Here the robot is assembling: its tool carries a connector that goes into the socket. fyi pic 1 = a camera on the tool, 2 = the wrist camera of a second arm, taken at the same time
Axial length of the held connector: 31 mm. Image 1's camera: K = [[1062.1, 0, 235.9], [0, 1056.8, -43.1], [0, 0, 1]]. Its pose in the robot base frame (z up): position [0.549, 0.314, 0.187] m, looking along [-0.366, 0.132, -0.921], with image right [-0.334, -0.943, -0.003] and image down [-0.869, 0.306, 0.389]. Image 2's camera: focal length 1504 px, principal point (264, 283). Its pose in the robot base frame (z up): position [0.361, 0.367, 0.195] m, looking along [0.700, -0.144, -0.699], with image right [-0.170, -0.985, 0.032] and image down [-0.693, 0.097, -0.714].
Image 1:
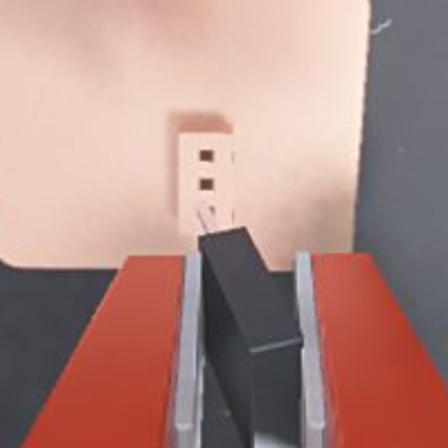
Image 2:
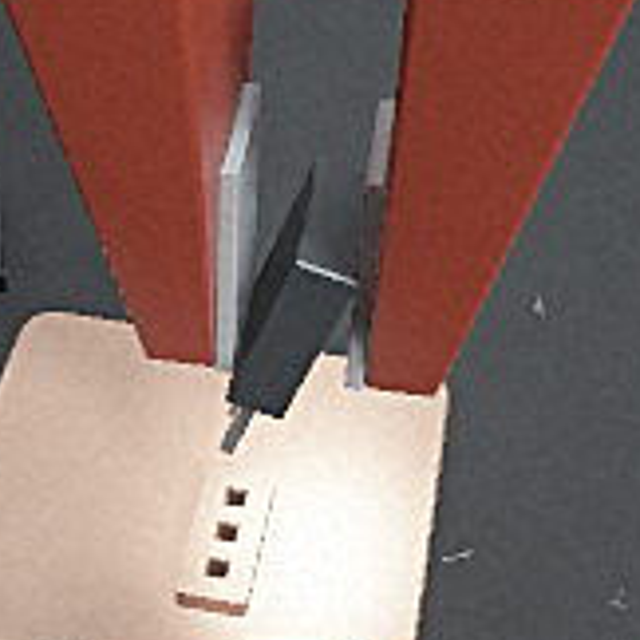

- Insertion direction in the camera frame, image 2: [-0.03, 0.71, 0.70]
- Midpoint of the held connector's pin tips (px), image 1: (201, 237)
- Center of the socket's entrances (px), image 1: (205, 185)
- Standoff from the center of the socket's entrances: 16.8 mm
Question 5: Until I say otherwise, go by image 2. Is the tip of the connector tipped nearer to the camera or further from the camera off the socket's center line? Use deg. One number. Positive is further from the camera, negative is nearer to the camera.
1
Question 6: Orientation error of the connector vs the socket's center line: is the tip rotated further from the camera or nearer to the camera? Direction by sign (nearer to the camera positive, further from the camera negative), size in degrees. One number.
-1
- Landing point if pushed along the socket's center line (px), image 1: (205, 165)
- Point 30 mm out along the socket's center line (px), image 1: (198, 327)
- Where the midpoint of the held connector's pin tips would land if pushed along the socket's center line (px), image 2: (232, 507)
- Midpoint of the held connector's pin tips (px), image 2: (234, 412)
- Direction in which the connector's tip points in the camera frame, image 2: [-0.33, 0.66, 0.68]
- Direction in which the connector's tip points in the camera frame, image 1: [-0.30, -0.35, 0.89]
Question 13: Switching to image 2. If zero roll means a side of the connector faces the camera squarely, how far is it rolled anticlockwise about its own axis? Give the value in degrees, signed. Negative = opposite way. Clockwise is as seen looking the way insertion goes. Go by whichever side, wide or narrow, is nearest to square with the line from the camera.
11
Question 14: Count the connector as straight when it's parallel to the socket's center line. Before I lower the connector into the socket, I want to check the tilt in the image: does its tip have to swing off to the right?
Yes
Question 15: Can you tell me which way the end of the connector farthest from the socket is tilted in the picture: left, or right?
Right
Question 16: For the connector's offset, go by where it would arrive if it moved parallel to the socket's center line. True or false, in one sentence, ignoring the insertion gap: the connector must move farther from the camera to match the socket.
False, it must not move farther from the camera.
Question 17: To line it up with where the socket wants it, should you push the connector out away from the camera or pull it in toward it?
Pull in
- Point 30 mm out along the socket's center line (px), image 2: (230, 352)
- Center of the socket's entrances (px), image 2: (226, 531)
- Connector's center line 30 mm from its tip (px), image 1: (275, 397)
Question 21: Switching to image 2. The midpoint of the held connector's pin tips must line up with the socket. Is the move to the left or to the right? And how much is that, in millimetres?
Left, 0.5 mm
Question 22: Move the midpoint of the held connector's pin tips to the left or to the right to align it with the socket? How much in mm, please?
Left, 0.5 mm
